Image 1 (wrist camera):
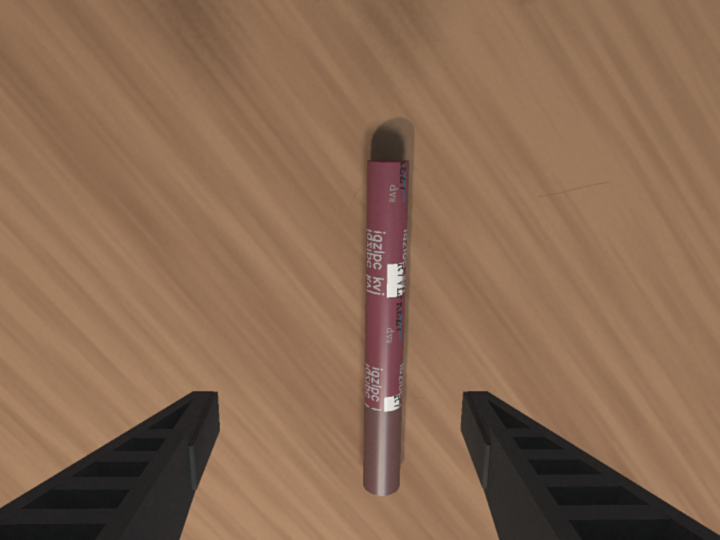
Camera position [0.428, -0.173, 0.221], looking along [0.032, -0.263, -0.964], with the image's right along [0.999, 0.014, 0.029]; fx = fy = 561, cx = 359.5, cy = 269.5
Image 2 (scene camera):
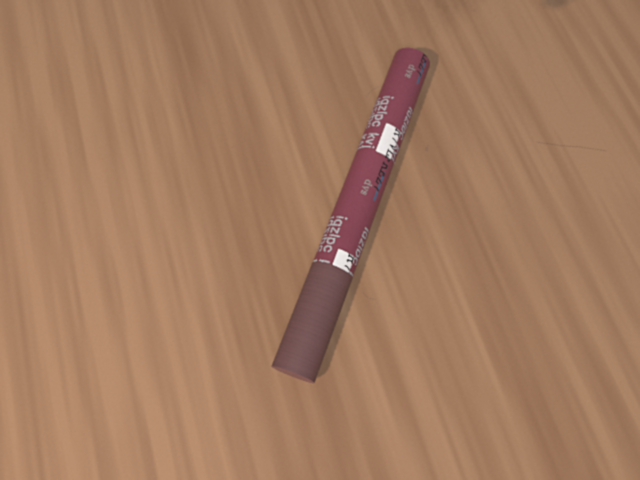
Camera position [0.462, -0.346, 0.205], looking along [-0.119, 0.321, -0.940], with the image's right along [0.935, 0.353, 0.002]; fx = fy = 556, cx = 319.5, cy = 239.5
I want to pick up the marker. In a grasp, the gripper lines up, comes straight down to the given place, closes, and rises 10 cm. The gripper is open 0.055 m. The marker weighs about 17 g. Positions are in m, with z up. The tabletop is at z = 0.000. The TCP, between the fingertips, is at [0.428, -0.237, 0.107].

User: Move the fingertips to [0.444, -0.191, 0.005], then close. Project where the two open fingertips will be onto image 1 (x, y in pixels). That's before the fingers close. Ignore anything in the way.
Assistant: [311, 164] and [455, 166]

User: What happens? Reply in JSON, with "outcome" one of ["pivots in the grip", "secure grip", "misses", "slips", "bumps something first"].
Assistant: {"outcome": "secure grip"}

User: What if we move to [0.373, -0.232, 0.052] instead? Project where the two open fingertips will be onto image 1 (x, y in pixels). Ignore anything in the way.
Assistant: [77, 306] and [254, 307]

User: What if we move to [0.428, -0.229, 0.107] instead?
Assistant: [217, 378] and [463, 378]

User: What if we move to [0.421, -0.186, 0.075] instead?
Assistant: [208, 168] and [423, 171]
